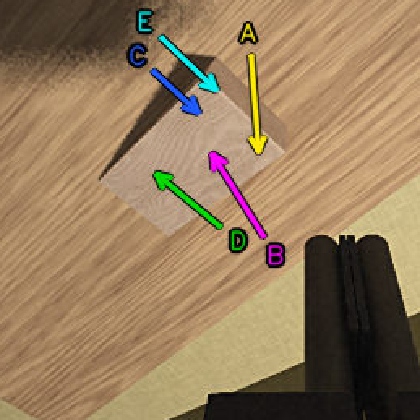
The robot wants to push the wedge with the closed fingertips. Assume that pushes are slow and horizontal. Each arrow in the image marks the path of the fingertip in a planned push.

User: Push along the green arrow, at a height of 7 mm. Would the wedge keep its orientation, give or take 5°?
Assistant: No.
